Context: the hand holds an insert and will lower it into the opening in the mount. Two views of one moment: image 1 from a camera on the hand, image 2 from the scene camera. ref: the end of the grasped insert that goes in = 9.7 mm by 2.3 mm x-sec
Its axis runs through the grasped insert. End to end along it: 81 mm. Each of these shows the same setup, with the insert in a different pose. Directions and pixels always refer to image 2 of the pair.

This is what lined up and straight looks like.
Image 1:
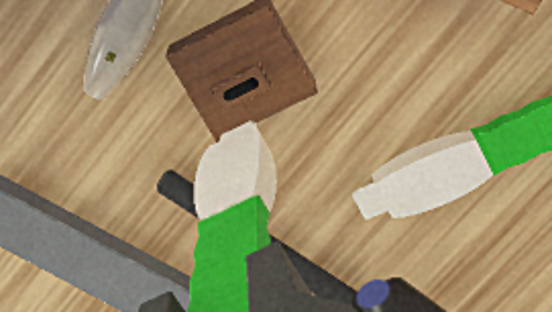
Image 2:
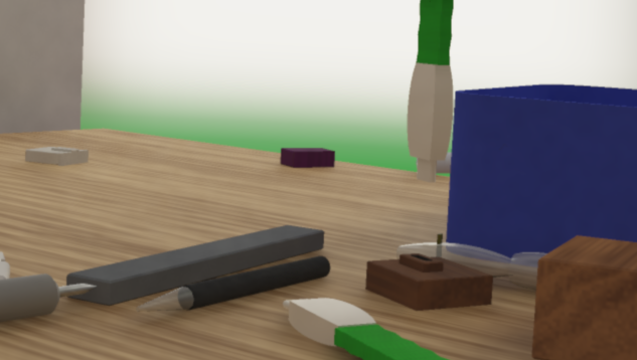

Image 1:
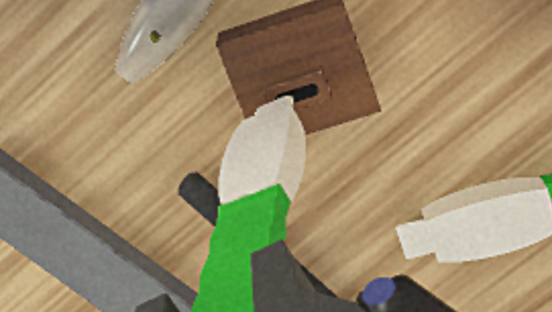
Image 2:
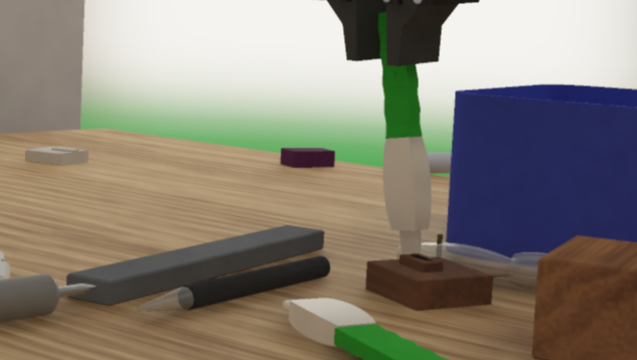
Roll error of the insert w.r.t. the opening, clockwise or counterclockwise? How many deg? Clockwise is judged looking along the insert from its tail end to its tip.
9 deg counterclockwise

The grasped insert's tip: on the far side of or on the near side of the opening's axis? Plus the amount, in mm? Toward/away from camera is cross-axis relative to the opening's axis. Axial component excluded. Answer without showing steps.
5 mm to the far side

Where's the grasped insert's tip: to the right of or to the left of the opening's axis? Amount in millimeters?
3 mm left

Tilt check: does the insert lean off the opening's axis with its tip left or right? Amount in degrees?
7 deg right

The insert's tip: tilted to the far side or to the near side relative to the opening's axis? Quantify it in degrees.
5 deg to the near side
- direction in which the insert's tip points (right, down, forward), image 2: [0.07, 1.00, -0.01]

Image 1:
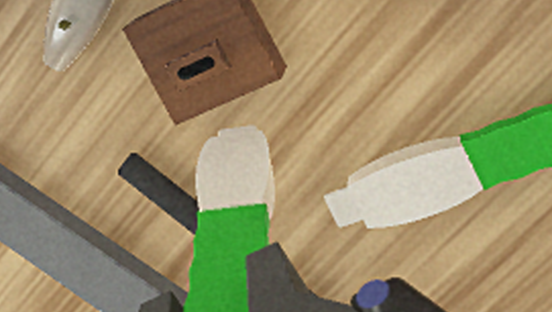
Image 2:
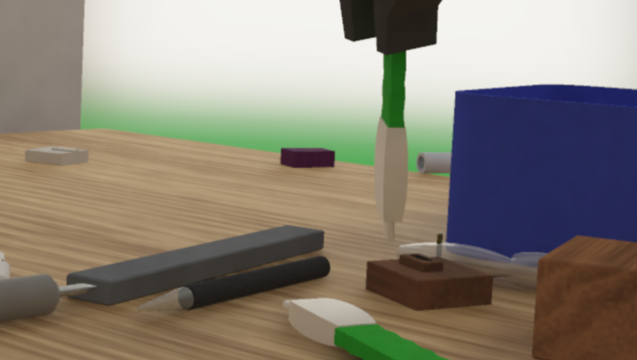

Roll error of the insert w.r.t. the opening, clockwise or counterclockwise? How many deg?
20 deg clockwise

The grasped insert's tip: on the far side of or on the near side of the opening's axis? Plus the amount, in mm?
14 mm to the near side

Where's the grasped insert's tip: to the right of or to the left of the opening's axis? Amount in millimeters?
11 mm left

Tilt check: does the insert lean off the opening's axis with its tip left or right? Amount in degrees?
1 deg right

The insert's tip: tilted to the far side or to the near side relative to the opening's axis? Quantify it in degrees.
11 deg to the far side
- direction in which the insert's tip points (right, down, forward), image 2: [-0.03, 0.96, 0.27]
